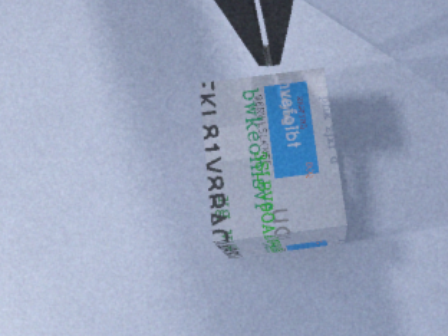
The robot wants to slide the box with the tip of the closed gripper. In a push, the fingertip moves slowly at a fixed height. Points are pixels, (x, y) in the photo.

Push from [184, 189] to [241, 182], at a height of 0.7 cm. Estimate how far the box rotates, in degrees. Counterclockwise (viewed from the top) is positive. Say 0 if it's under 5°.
0
